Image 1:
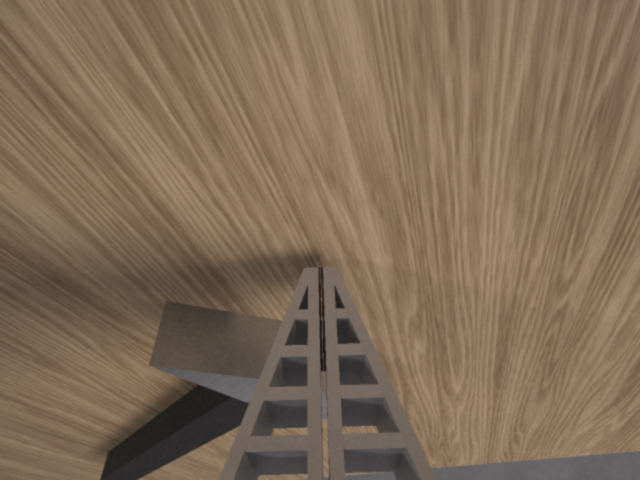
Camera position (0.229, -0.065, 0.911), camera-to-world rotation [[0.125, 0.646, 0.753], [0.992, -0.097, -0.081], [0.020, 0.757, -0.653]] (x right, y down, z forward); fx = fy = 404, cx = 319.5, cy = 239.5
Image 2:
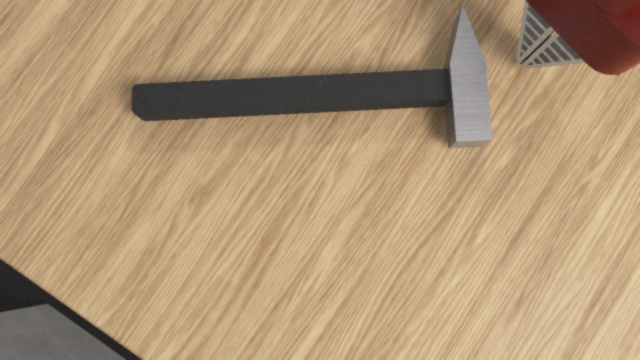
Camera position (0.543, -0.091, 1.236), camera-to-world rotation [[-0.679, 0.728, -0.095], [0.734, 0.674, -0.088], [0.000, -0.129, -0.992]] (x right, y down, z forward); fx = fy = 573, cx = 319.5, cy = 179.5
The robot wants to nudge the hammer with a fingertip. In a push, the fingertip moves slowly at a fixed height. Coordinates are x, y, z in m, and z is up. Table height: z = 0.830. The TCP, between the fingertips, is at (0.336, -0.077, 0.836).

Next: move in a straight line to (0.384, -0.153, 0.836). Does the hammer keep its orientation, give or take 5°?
No
